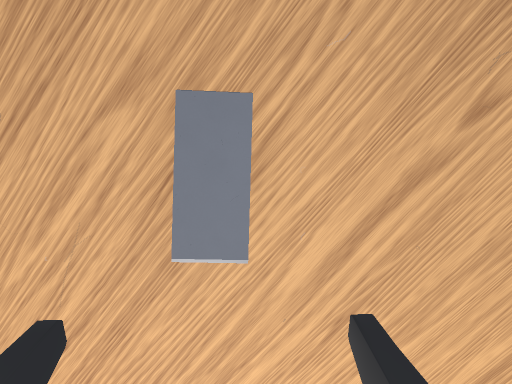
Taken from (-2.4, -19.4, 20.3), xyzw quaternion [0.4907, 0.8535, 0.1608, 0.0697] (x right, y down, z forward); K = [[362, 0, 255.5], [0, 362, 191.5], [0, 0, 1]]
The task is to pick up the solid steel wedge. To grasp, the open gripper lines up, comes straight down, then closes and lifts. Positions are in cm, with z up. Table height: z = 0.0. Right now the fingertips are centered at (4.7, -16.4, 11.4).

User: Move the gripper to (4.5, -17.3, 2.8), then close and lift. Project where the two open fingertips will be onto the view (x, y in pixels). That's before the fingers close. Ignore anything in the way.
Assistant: (126, 204) and (291, 203)

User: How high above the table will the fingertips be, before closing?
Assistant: 2.8 cm

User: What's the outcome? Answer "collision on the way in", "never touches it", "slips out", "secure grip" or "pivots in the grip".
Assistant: never touches it
